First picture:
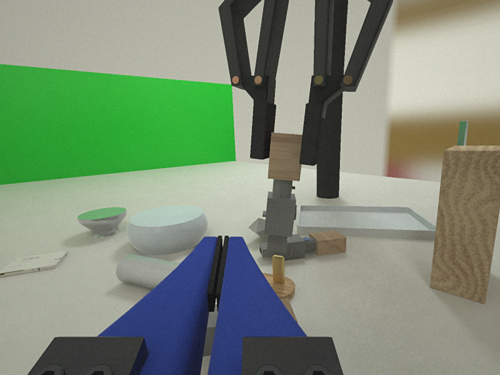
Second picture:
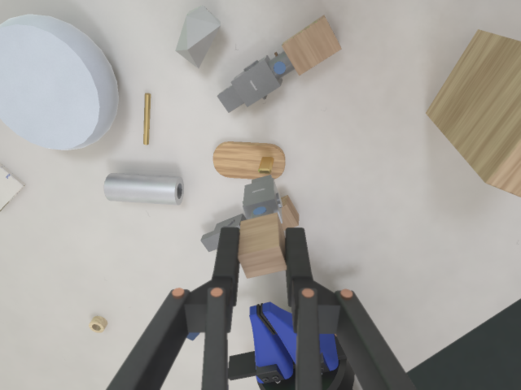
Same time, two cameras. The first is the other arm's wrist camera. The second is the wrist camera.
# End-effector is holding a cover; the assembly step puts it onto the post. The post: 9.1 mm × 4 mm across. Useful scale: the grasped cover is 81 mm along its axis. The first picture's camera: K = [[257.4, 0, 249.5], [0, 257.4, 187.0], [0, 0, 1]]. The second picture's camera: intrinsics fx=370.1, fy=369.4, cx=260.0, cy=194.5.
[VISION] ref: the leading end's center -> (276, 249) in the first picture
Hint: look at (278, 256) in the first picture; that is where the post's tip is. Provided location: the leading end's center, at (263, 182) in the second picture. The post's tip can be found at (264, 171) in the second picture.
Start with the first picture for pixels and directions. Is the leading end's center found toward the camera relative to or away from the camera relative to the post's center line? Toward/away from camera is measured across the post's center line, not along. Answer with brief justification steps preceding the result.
The first picture: leading end at (276, 249), post at (278, 256)
The second picture: leading end at (263, 182), post at (264, 171)
Let g be the gap along the axis, d the offset away from the first picture's camera, and s the offset to the right in the first picture
s ≈ -1.4 mm
In the first picture it looks 4.7 mm out along the axis: 0.9 g + 0.44 d = 4.7
In the second picture it looks 6.9 mm out along the axis: 0.45 g - 0.77 d - 0.45 s = 6.9
Solving: g = 7.2 mm, d = -4.0 mm
Final answer: Toward

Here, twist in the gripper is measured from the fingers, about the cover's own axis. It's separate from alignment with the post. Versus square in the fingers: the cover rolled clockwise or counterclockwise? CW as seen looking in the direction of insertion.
Counterclockwise

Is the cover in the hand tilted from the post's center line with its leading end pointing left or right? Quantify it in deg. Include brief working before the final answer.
Leading end at (276, 249)
50 mm back along its center line: (282, 181)
If it were straight, that would be at (274, 180)
The difference has a component of 8.2 px right
At about 1.49 px/mm, that's 8.2 / 1.49 = 5.5 mm
Its tail end leans asin(5.5 / 50) = 6° that way, so its leading end points left
Final answer: Left, 6°

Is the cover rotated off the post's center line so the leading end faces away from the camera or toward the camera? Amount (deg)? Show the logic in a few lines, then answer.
If it were straight, the cover would be seen about 65° from end-on
It's seen about 63° from end-on
Its tail end leans 65 - 63 = 2° toward the camera, so its leading end points away from the camera
Final answer: Away, 2°

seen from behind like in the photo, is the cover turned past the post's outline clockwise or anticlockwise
anticlockwise

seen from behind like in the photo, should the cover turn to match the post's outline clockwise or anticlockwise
clockwise

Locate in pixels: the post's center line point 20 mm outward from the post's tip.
(277, 230)

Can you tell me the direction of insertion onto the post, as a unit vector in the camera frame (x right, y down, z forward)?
[0.04, 0.98, 0.19]

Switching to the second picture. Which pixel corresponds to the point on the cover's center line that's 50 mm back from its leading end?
(262, 225)

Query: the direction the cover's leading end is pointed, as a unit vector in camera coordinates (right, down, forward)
[0.01, -0.50, 0.87]

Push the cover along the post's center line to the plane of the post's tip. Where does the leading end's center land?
(264, 177)

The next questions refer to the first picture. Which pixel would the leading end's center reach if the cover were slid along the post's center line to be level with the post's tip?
(276, 258)

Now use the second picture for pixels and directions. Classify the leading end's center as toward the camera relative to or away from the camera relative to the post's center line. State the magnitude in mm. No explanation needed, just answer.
Away, 4.1 mm

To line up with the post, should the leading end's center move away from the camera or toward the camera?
Toward
